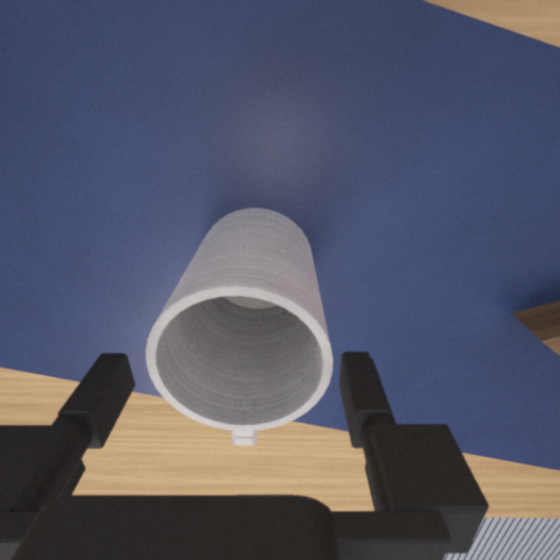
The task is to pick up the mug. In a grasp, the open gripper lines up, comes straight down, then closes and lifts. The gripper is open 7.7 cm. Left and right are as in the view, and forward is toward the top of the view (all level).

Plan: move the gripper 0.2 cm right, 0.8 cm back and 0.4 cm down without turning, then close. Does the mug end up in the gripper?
Yes

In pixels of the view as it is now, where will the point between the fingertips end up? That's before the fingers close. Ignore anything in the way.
[244, 377]

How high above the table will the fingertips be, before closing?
9.1 cm

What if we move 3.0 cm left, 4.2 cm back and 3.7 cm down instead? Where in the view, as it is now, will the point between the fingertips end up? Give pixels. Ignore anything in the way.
[191, 381]

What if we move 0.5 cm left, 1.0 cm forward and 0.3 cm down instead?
[221, 343]

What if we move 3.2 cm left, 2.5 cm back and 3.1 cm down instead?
[180, 363]

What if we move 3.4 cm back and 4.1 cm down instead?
[249, 364]
